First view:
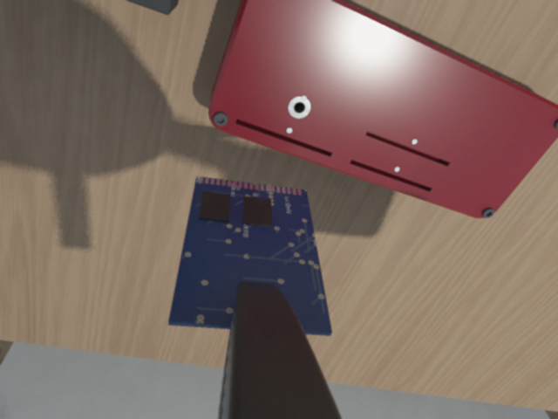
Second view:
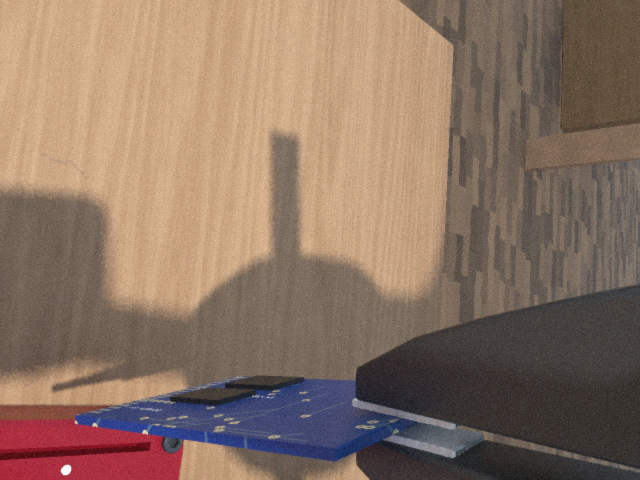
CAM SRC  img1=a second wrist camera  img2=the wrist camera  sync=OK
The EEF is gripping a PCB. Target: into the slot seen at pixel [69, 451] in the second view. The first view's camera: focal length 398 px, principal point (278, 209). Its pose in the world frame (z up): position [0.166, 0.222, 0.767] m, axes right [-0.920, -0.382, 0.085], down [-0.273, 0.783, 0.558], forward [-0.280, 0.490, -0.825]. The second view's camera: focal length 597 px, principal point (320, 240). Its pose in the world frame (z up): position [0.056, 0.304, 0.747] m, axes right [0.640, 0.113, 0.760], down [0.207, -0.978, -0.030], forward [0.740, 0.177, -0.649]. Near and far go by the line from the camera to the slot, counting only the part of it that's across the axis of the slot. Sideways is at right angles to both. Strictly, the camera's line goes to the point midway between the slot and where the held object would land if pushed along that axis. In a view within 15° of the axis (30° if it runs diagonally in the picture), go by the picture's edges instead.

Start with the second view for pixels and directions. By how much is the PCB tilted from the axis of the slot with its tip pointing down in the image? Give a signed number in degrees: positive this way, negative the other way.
5.1
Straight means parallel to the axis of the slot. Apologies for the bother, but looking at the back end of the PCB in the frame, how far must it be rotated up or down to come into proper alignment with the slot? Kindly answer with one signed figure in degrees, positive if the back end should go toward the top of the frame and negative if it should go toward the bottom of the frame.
-5.1°
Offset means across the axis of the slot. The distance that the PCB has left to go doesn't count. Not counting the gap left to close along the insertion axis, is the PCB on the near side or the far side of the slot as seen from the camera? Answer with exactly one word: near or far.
far
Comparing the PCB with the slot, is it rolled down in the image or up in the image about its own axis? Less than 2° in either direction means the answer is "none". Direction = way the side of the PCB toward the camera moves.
Down
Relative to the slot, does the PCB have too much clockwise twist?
No.
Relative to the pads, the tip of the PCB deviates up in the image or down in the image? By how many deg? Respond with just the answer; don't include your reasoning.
Down, 6.9°
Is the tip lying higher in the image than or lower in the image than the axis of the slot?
Higher
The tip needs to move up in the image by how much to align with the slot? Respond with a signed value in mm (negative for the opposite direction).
-16
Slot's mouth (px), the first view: (285, 138)
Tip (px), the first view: (252, 184)
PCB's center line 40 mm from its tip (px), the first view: (252, 264)
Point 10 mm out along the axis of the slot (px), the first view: (288, 149)
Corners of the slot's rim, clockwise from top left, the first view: (236, 118), (332, 152), (330, 157), (235, 123)
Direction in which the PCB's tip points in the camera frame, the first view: [-0.05, -0.63, 0.78]
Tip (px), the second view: (166, 397)
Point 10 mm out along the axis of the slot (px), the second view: (92, 460)
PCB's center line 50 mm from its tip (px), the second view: (356, 411)
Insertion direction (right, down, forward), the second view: [-0.76, 0.03, 0.65]
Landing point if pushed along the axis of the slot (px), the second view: (118, 385)
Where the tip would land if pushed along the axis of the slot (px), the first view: (250, 161)
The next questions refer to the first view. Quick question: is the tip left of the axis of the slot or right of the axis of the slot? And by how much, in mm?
Left, 15 mm
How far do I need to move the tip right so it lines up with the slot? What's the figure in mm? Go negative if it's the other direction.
15
